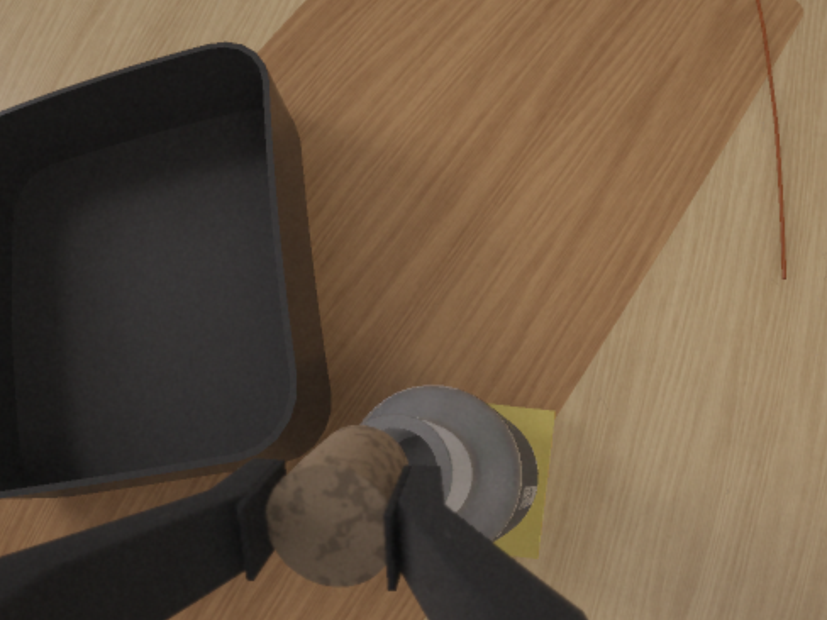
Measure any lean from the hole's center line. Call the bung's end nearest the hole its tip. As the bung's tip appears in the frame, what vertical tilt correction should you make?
Tip tilted down
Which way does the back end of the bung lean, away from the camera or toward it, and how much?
Toward the camera, 7 degrees.
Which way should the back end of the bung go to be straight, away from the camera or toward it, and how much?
Away from the camera, 7 degrees.
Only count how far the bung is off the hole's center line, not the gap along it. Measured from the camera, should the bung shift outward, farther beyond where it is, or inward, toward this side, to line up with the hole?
Outward
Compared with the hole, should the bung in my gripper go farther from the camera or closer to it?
It should go farther from the camera.
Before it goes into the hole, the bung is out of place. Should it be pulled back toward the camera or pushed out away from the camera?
Pushed out
